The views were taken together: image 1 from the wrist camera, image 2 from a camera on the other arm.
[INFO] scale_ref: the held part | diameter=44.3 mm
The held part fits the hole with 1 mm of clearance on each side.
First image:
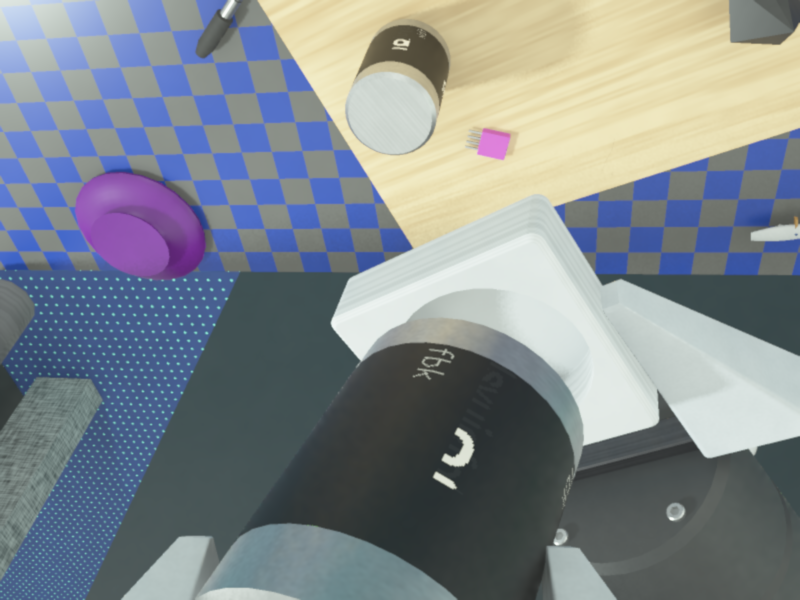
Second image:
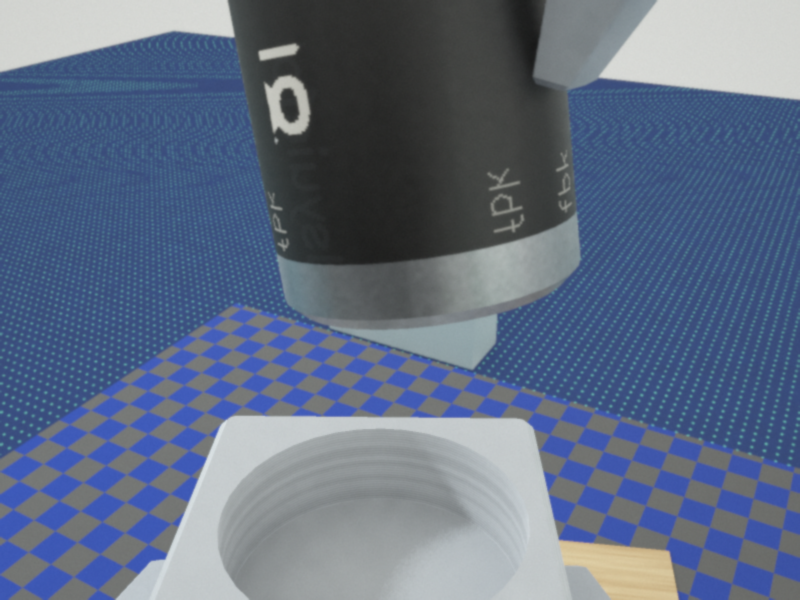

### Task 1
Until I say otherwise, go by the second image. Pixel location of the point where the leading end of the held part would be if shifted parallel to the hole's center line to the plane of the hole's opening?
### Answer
(430, 452)

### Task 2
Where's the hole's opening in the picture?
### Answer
(374, 514)

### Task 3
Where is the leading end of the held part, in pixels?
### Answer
(432, 284)

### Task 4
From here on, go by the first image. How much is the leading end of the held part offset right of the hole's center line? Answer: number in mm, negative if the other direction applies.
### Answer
-3

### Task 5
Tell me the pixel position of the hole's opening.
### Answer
(492, 367)

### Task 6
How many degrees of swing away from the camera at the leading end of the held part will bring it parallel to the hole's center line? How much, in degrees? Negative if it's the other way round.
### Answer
-1.4

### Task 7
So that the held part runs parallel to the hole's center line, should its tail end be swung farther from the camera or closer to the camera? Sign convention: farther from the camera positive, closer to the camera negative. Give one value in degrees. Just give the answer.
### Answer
1.4

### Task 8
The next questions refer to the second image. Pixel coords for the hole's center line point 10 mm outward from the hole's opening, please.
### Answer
(373, 460)

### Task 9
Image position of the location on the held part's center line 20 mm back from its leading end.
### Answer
(414, 152)

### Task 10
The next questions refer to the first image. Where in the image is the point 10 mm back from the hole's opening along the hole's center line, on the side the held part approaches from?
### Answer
(487, 397)

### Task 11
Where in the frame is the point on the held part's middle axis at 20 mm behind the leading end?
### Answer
(432, 482)

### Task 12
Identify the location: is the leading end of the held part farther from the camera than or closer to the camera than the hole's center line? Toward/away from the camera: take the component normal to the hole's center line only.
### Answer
closer

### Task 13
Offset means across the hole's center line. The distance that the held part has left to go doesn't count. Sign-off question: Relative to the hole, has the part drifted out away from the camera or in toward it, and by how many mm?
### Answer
In toward the camera, 18 mm

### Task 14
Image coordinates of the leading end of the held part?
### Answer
(470, 407)

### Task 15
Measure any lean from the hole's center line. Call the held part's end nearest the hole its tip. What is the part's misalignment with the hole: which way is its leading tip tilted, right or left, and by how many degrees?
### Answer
Right, 11.5 degrees

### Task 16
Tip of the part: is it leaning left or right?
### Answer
Right.

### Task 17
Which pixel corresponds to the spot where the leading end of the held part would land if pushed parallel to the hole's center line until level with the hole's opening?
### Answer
(488, 306)

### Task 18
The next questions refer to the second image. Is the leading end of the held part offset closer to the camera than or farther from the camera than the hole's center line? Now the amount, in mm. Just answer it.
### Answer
16 mm farther

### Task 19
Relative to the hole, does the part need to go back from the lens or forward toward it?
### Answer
Forward toward the lens, 16 mm.
